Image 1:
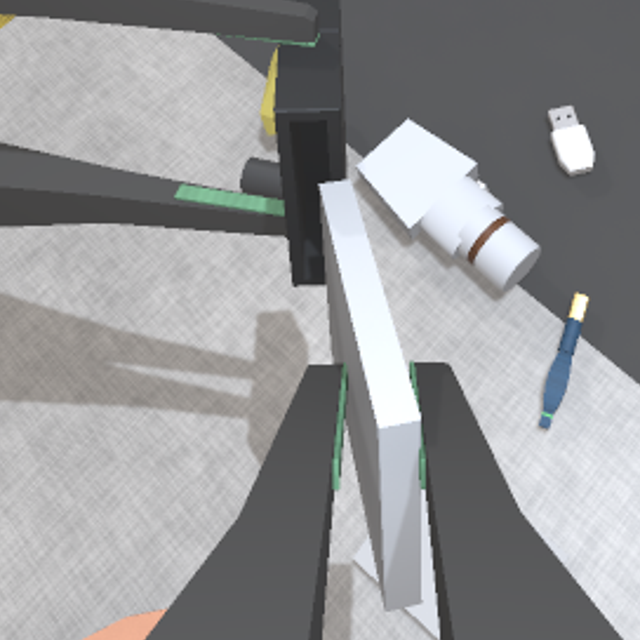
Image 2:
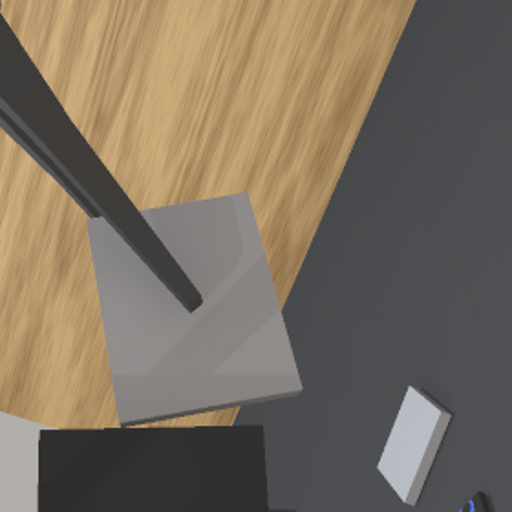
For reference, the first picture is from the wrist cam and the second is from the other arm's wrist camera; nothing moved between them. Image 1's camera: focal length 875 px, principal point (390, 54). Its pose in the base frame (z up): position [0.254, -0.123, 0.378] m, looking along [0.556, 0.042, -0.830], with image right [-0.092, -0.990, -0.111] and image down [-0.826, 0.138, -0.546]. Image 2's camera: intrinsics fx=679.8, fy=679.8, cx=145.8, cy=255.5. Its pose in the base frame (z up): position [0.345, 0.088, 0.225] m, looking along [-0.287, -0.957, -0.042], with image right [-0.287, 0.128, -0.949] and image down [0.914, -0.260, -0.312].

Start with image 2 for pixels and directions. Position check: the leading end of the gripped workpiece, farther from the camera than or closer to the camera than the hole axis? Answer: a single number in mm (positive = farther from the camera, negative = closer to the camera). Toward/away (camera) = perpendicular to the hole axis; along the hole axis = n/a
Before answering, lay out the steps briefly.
Image 2: leading end at (210, 409), hole at (151, 427)
Image 1: leading end at (340, 269), hole at (314, 206)
Let g be the gap along the axis, d the offset away from image 2's camera, and s the offset to the right in image 2
s ≈ 16.1 mm
In image 2 it looks 4.5 mm out along the axis: 1.0 g - 0.02 d = 4.5
In image 1 it looks 6.1 mm across the axis (right is positive): 1.0 d + 0.02 s = 6.1
Solving: g = 4.6 mm, d = 5.8 mm
So: +5.8

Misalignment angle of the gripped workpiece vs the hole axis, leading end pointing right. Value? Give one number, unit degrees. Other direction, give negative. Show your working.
Leading end at (210, 409)
50 mm back along its center line: (175, 245)
If it were straight, that would be at (203, 232)
The difference has a component of 28.1 px left
At about 3.39 px/mm, that's 28.1 / 3.39 = 8.3 mm
Its tail end leans asin(8.3 / 50) = 10° that way, so its leading end points right
So: +10

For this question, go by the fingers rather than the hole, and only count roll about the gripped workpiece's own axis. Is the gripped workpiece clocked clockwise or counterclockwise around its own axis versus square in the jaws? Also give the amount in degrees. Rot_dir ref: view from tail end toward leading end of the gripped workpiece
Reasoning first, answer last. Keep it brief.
Across its leading end, its midline runs from (119, 426) to (300, 392)
Square in the fingers, that would run from (120, 426) to (300, 392)
So it's rolled about 1° counterclockwise
So: Counterclockwise, 1°

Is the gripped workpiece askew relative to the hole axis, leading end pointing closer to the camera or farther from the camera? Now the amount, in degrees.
Closer, 9°
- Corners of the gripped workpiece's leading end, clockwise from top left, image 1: (318, 183), (350, 178), (358, 345), (330, 350)
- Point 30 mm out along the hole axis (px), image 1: (312, 323)
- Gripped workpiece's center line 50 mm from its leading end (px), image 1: (386, 460)
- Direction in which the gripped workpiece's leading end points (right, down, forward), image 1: [-0.22, -0.47, 0.86]
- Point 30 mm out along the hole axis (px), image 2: (148, 314)
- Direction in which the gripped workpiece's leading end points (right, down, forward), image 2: [0.18, 0.89, -0.41]
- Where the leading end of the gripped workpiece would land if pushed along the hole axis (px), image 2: (211, 426)
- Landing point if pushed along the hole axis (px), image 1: (339, 253)

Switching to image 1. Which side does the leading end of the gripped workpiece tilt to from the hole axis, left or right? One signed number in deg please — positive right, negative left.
-9

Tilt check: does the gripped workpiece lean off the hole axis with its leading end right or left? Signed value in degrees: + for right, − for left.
-9
